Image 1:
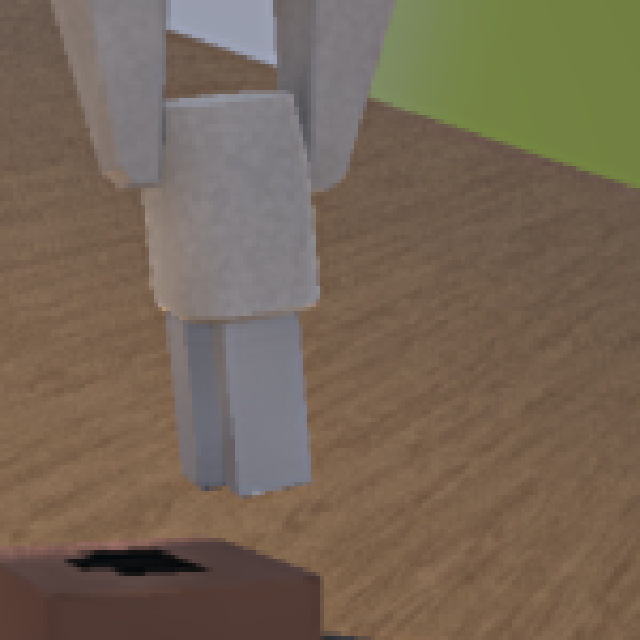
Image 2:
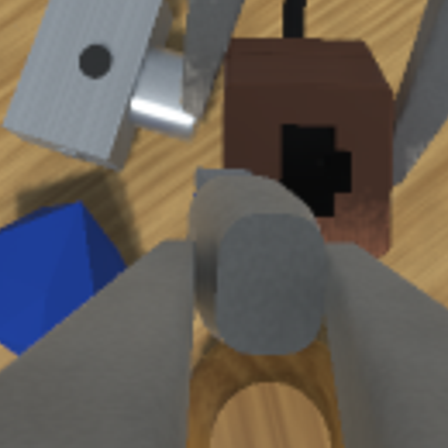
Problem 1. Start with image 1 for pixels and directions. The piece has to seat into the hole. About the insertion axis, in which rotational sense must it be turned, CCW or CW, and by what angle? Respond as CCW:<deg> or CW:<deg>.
CCW:4

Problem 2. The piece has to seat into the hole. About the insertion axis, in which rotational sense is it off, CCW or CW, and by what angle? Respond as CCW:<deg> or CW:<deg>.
CW:4

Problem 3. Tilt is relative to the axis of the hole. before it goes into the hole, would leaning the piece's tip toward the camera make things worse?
no

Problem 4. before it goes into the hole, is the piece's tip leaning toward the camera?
no

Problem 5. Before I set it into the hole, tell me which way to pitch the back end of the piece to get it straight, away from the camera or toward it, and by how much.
Away from the camera by 13°

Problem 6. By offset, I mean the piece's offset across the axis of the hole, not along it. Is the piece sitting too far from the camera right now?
Yes

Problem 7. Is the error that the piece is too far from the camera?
Yes

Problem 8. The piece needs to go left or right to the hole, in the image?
Left

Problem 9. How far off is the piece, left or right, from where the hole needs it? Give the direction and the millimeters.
9.3 mm right

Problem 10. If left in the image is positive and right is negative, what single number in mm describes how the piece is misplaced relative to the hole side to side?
-9.3 mm

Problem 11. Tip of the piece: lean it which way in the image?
Left

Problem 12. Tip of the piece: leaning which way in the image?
Right
